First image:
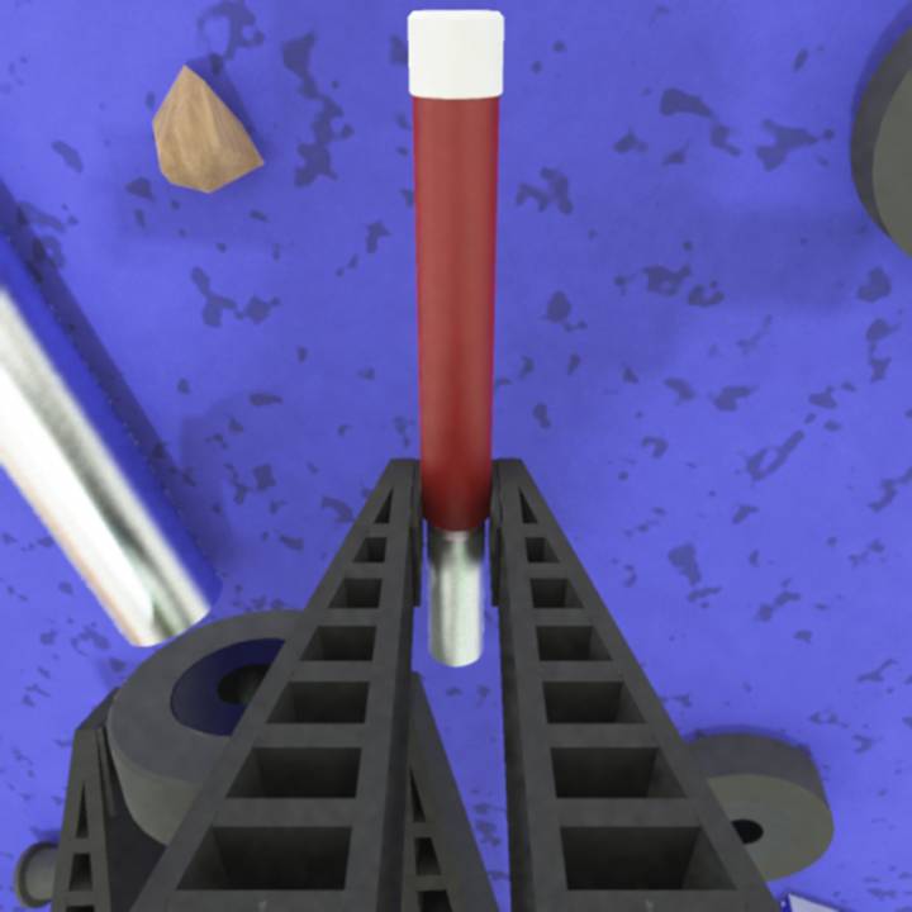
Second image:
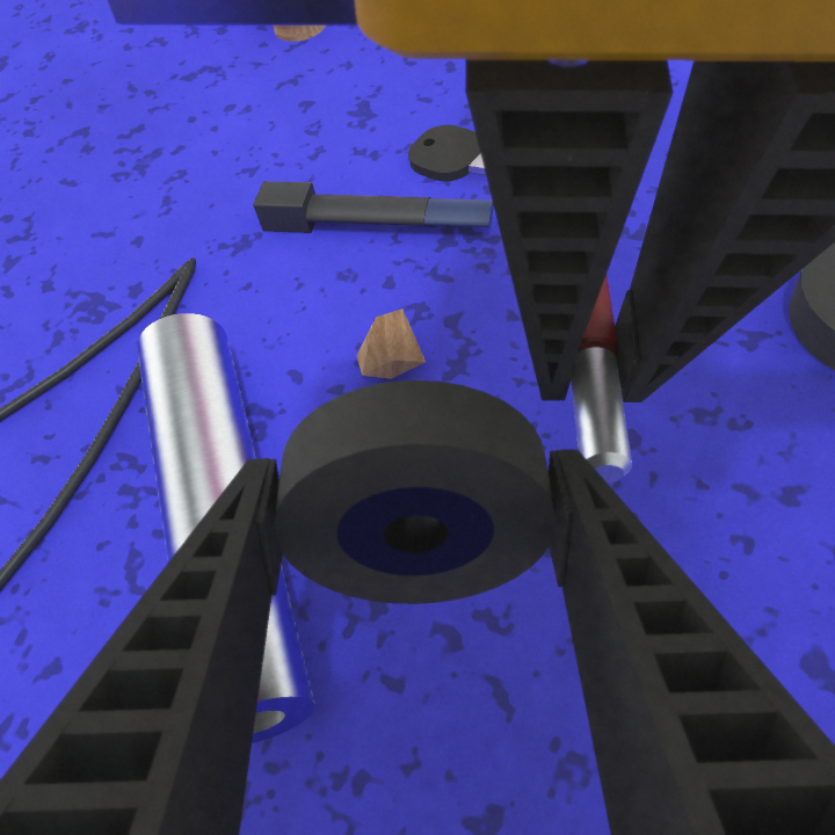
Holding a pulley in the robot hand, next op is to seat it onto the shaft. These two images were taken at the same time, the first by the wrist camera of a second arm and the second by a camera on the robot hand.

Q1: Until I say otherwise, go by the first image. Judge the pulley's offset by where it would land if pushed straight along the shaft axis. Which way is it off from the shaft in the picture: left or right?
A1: Left

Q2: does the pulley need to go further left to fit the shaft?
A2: no

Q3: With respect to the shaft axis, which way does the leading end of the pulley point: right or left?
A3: left

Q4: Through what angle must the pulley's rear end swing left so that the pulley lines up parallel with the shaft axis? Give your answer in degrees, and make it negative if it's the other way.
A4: 3

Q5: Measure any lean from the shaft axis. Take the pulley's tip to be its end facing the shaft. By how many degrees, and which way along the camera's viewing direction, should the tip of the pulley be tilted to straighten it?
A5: 6° toward the camera

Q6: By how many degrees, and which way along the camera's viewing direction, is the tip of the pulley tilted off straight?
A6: 6° away from the camera

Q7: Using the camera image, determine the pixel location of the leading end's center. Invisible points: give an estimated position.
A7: [249, 683]

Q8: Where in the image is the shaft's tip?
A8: [456, 654]

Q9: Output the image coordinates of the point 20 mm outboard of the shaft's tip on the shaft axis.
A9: [456, 743]

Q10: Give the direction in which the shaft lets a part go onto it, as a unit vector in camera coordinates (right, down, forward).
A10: [0.00, -0.88, -0.48]

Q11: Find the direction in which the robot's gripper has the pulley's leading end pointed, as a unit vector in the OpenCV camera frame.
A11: [-0.07, -0.91, -0.40]

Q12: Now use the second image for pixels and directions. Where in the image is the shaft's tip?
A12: [607, 474]

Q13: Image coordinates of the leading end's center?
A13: [413, 469]

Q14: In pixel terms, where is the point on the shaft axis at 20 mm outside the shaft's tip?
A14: [621, 583]

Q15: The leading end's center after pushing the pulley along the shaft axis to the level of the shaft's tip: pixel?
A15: [414, 456]

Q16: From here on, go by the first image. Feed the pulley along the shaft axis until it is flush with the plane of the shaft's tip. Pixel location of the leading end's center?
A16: [247, 671]

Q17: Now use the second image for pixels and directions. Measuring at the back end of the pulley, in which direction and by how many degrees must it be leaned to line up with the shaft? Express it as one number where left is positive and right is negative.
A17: +4°

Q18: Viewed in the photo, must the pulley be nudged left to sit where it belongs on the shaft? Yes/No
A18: No

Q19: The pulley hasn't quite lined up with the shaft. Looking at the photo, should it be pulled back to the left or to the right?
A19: It should be pulled back to the right.
